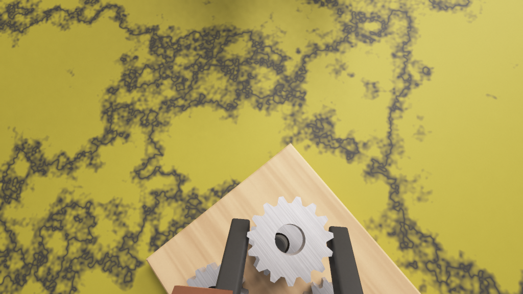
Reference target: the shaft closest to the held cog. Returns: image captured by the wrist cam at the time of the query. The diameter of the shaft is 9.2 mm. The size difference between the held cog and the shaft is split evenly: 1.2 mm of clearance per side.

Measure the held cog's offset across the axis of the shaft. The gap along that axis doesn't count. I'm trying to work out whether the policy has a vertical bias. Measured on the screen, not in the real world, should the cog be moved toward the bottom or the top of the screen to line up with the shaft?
Bottom
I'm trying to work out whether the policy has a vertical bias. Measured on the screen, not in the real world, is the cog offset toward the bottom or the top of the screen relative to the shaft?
Top
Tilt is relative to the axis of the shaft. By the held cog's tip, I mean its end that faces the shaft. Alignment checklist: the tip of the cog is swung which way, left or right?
left
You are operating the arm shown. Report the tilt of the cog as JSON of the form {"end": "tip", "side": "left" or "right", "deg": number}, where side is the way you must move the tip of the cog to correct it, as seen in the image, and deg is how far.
{"end": "tip", "side": "right", "deg": 4}
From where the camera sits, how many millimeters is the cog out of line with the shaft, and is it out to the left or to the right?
6 mm, to the right
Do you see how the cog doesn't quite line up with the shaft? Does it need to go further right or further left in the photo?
It needs to go further left.
